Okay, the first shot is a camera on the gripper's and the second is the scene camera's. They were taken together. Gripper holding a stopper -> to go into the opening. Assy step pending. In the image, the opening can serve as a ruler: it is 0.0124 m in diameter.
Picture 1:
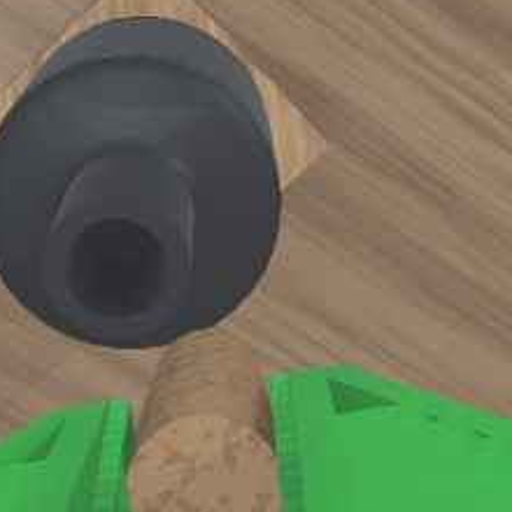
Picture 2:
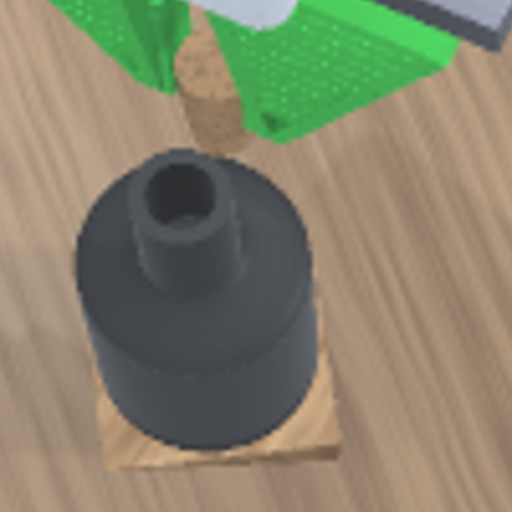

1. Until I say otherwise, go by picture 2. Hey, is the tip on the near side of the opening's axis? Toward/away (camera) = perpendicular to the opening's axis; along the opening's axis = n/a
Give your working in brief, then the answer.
Picture 2: tip at (224, 128), opening at (180, 195)
Picture 1: tip at (208, 380), opening at (116, 268)
Let g be the gap along the axis, d the offset away from picture 2's camera, and s the offset to the right in picture 2
s ≈ 8.7 mm
In picture 2 it looks 9.4 mm out along the axis: 0.4 g + 0.92 d - 0.02 s = 9.4
In picture 1 it looks 8.4 mm out along the axis: 0.3 g - 0.51 d - 0.81 s = 8.4
Solving: g = 39.8 mm, d = -6.9 mm
Answer: yes
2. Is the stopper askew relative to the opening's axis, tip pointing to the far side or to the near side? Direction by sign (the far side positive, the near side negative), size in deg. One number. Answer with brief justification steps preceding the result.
Tip at (224, 128)
20 mm back along its center line: (216, 73)
If it were straight, that would be at (216, 74)
The difference has a component of 0.7 px to the far side
At about 5.92 px/mm, that's 0.7 / 5.92 = 0.1 mm
Its back end leans asin(0.1 / 20) = 0° that way
Answer: 0
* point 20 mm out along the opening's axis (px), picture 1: (104, 322)
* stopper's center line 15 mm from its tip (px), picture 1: (206, 444)
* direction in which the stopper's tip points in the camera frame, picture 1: [-0.06, -0.24, 0.97]
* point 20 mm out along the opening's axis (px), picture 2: (171, 148)
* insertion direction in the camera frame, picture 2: [0.21, 0.43, 0.88]
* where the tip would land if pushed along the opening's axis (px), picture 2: (237, 225)
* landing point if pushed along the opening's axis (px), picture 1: (209, 259)
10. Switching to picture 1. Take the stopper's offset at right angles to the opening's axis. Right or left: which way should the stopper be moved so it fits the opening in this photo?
left
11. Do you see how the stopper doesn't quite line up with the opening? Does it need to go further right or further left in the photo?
It needs to go further left.
